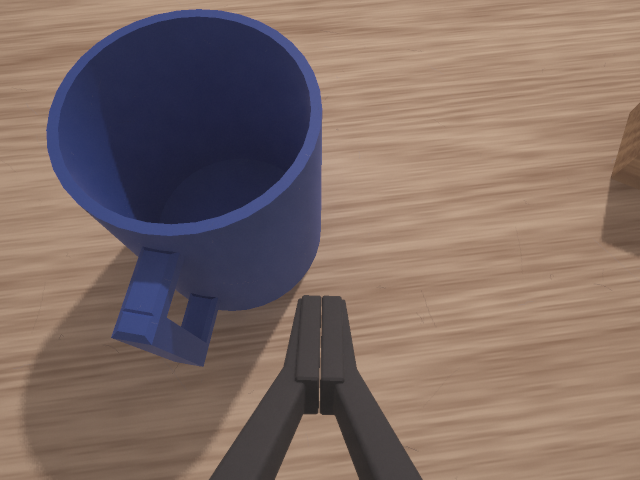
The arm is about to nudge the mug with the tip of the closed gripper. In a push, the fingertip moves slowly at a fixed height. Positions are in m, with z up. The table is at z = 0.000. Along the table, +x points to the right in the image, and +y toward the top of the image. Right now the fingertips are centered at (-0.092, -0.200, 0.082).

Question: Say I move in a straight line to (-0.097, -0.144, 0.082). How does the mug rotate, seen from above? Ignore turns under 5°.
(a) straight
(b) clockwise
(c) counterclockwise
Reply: c

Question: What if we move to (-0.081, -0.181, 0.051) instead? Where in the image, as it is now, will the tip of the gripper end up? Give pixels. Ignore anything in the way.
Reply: (350, 280)

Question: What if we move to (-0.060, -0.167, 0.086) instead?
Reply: (424, 202)
